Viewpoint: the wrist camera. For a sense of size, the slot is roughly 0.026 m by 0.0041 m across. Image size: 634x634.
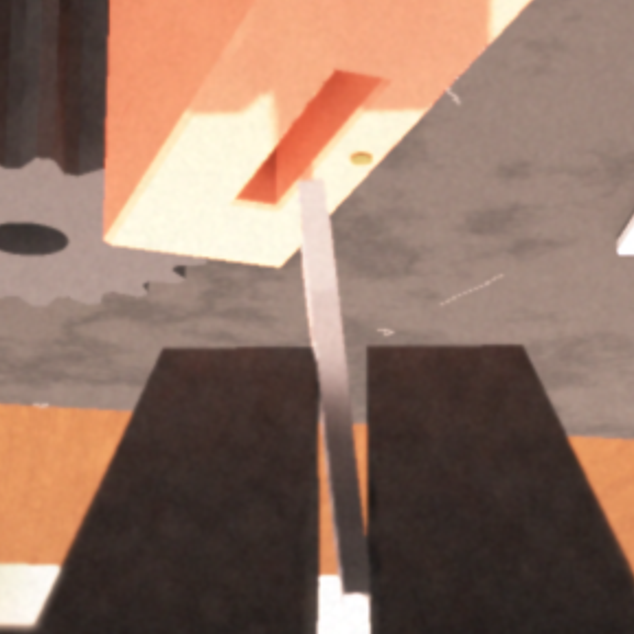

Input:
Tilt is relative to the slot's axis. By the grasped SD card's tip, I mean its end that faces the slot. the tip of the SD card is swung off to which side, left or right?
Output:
left

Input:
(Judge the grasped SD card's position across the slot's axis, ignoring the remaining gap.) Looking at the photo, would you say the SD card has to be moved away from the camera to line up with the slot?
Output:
Yes

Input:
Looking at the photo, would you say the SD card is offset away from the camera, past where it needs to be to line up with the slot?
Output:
No

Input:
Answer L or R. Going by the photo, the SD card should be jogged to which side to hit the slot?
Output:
L

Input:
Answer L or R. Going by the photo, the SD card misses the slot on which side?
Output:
R

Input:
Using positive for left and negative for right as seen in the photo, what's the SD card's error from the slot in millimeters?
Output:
-1 mm

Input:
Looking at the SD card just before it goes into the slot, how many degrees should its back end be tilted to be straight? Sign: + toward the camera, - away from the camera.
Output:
+6.1°

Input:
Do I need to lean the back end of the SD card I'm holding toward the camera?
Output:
Yes.

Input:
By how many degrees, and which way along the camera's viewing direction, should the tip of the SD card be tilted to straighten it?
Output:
6.1° away from the camera
